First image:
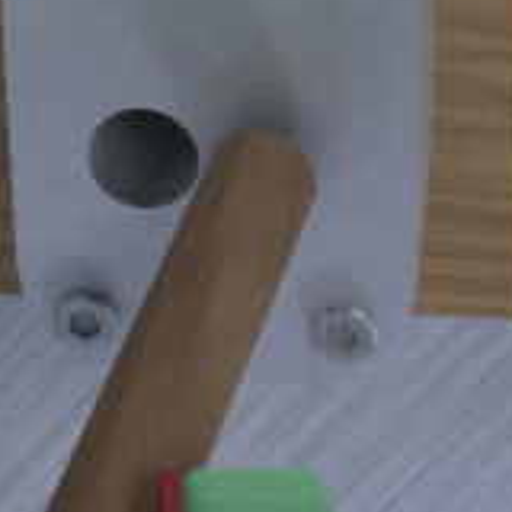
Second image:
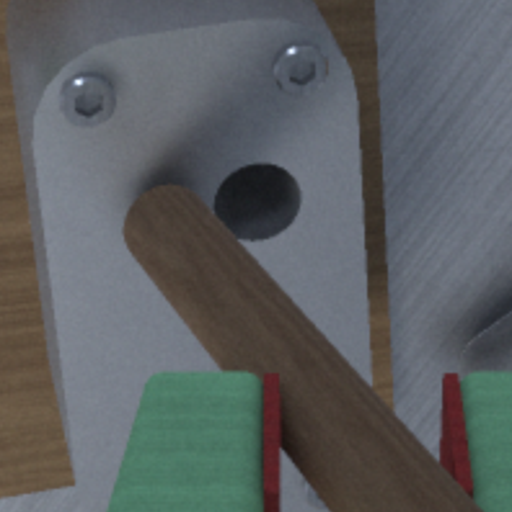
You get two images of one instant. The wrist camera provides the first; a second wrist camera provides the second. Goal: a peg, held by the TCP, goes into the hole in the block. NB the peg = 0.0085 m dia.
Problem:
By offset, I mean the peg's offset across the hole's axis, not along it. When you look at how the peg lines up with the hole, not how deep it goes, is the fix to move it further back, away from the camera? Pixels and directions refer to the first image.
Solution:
Yes
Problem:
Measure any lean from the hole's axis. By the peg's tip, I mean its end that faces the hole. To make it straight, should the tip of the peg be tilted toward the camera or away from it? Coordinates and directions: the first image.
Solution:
The tip should be tilted 9° away from the camera.
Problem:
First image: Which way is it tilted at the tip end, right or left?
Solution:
right
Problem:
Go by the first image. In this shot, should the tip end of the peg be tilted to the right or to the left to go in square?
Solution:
It should be tilted to the left.
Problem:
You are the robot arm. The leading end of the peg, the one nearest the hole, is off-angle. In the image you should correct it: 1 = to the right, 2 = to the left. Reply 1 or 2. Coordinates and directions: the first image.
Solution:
2
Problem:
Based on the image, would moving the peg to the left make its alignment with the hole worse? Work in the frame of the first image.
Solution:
No
